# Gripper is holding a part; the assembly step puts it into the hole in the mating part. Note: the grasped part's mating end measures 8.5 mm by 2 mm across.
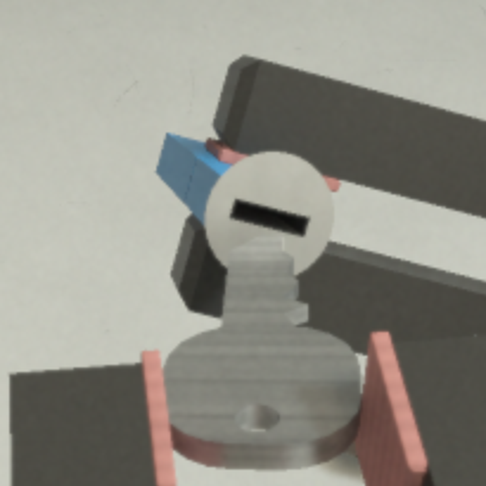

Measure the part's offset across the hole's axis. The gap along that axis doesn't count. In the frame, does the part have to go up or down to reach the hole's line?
It has to go up in the frame.
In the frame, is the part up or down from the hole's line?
It's down from the line in the frame.
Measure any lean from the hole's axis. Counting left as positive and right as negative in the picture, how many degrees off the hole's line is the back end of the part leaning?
12.2°
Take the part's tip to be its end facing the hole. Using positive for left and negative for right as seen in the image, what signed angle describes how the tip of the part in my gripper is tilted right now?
-12.2°
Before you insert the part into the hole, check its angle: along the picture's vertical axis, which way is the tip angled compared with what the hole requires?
Up
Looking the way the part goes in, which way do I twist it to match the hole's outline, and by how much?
Clockwise, 19.4°
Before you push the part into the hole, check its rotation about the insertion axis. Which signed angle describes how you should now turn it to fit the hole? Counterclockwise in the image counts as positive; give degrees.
-19.4°
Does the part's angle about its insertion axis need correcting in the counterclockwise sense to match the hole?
No.
